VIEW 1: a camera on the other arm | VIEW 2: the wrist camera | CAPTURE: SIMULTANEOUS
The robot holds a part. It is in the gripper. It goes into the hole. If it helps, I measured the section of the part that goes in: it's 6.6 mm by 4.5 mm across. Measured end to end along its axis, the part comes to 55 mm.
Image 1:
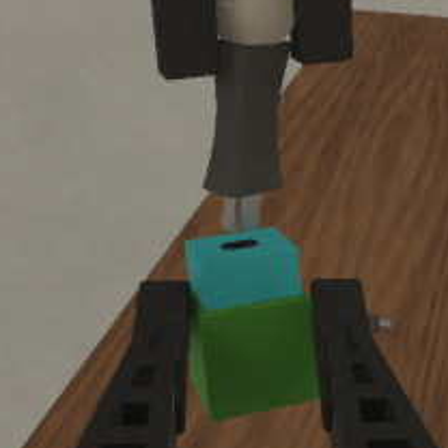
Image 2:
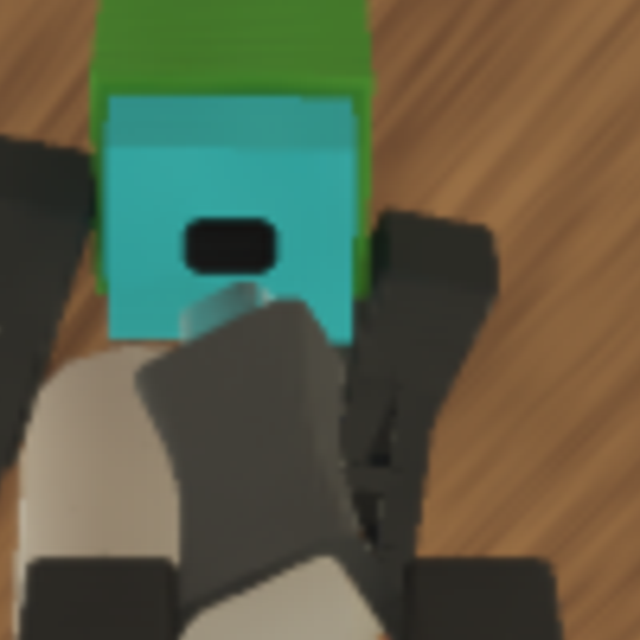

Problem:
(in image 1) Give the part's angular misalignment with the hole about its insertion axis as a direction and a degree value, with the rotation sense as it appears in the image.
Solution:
anticlockwise 27 deg

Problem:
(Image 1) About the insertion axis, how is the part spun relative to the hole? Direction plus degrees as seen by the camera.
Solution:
CCW 27°

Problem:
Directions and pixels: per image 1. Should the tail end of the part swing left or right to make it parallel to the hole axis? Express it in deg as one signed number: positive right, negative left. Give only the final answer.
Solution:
-8

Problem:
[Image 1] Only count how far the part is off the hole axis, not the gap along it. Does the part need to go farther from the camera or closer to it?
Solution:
Farther from the camera, by 3.2 mm.

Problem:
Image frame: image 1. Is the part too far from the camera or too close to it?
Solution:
Too close to the camera, by 3.2 mm.

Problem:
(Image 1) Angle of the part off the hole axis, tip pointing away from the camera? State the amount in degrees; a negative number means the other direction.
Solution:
3

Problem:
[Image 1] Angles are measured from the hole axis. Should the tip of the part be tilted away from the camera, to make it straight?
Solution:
No

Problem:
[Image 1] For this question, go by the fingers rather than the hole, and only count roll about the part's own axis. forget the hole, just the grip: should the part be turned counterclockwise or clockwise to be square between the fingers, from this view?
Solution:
clockwise
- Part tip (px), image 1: (241, 227)
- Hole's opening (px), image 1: (239, 244)
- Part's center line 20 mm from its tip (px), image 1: (246, 118)
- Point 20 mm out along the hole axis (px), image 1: (229, 137)
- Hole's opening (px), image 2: (230, 246)
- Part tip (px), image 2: (227, 314)
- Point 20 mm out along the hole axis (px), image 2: (227, 391)
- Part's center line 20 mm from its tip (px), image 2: (261, 487)
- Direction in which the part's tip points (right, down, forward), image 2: [-0.16, -0.55, 0.82]
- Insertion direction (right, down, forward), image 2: [-0.04, -0.49, 0.87]
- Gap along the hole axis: 4.1 mm
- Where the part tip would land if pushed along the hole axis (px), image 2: (228, 286)
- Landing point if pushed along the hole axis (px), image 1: (243, 249)
